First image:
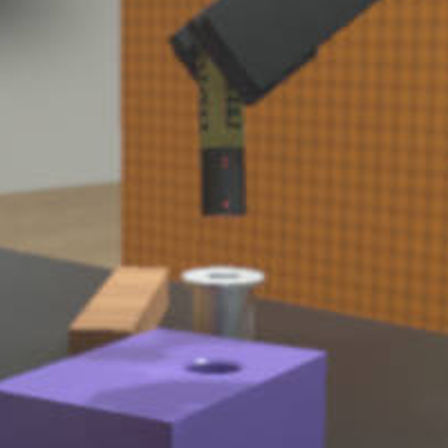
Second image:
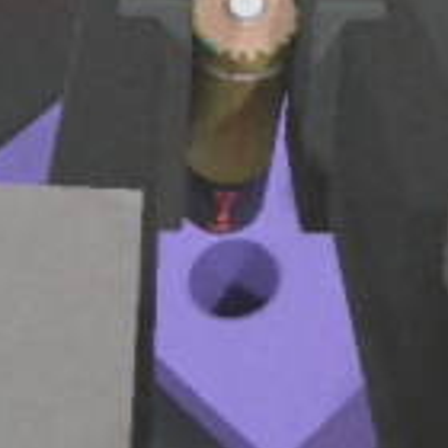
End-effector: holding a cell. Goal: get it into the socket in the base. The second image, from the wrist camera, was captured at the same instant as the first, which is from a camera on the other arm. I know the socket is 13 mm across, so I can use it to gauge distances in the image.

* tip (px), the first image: (224, 216)
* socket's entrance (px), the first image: (212, 366)
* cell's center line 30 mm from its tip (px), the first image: (220, 86)
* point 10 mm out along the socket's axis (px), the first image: (213, 323)
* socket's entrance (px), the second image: (232, 275)
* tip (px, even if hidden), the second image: (221, 197)
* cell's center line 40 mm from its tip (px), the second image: (242, 31)
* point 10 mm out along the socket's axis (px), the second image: (222, 249)
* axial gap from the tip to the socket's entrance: 0.034 m
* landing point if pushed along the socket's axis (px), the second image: (257, 295)
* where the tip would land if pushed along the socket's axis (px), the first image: (223, 361)
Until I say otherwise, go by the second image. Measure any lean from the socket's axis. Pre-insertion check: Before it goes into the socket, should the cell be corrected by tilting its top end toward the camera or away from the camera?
Its top end should be tilted 5° away from the camera.
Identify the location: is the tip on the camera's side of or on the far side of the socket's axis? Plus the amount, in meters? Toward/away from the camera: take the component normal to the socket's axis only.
camera's side, 0.004 m
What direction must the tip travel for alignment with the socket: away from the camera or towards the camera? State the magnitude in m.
away, 0.004 m
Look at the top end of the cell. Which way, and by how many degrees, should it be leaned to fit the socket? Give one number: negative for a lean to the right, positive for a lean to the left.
+11°
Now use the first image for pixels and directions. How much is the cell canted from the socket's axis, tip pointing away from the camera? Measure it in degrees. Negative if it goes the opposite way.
-12
